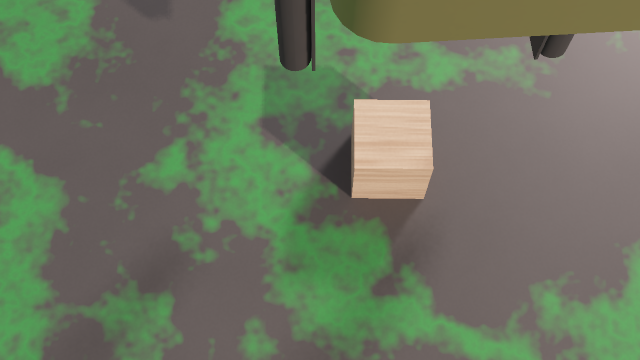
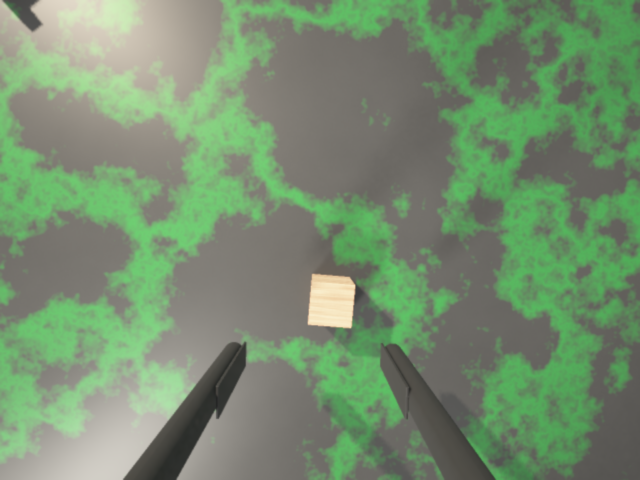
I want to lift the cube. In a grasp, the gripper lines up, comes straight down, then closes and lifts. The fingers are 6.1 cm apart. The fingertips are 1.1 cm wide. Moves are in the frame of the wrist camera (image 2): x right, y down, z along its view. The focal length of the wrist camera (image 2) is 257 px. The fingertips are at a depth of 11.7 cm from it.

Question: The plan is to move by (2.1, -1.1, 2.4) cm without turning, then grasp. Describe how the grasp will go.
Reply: It's held firmly, and lifts cleanly.

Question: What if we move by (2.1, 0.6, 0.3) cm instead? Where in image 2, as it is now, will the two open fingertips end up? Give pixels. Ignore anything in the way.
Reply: (292, 362) and (422, 363)

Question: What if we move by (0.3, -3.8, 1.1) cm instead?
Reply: (258, 266) and (380, 267)

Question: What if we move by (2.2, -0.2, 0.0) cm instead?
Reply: (295, 349) and (428, 350)

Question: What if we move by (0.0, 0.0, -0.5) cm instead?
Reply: (243, 358) and (382, 359)

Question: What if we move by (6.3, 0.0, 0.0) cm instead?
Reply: (385, 353) and (518, 354)
